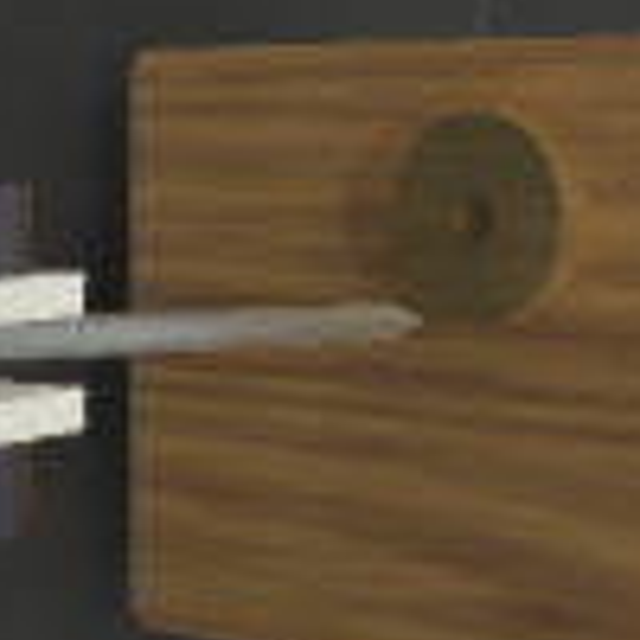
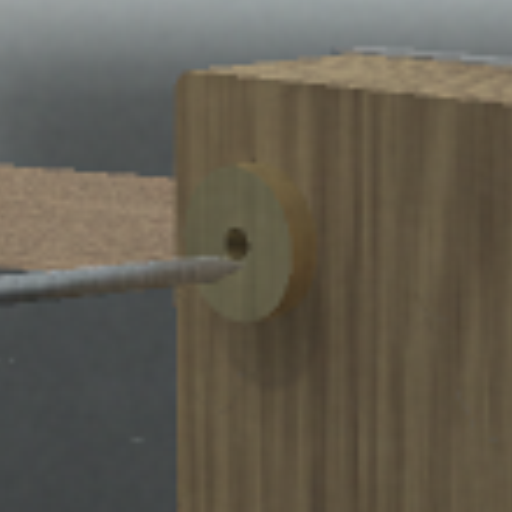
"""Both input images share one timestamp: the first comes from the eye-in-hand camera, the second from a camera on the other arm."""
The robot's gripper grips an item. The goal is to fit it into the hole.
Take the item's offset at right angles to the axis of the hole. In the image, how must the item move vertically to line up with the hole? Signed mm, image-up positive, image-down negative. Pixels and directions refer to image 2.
+2.4 mm
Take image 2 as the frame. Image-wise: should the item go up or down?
Up
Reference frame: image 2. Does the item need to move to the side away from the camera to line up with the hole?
Yes
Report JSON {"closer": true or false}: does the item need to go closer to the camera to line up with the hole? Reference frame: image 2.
{"closer": false}
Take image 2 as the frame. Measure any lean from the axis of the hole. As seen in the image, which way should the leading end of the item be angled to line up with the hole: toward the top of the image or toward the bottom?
top
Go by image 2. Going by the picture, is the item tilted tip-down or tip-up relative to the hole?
tip-down
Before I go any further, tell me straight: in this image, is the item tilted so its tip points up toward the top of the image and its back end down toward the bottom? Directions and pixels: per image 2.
No
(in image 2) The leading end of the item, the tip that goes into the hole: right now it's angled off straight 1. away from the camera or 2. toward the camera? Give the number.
2
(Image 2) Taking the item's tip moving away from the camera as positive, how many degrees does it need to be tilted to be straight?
2°
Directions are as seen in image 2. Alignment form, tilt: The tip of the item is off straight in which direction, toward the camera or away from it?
The tip is off straight by 2° toward the camera.
